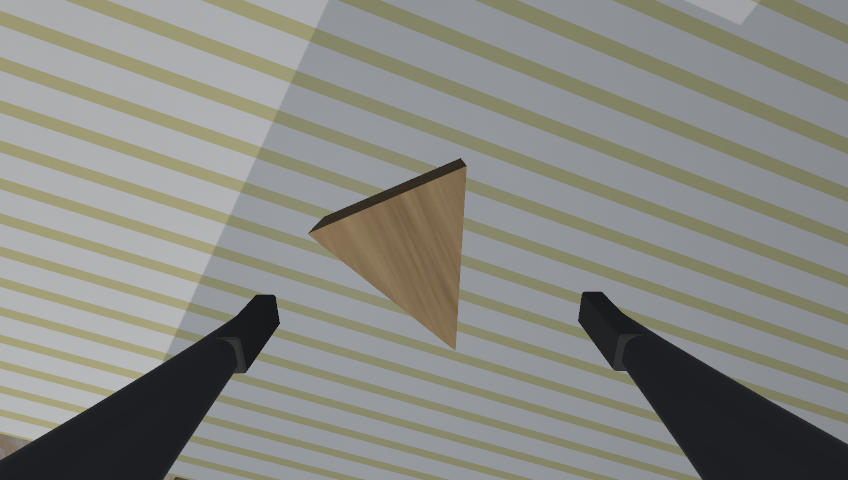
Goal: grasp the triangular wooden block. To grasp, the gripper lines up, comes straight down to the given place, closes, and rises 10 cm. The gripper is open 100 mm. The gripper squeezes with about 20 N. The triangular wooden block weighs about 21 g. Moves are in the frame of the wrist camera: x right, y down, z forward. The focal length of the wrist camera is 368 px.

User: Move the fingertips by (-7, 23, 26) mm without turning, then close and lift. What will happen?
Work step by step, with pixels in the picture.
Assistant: Open fingertips: (285, 355) and (533, 353)
Their height above the table: 9 mm
Way in: clear.
Between the pads: nothing. They close 6 mm to the side of it.
Answer: The fingers miss it, and close on air.
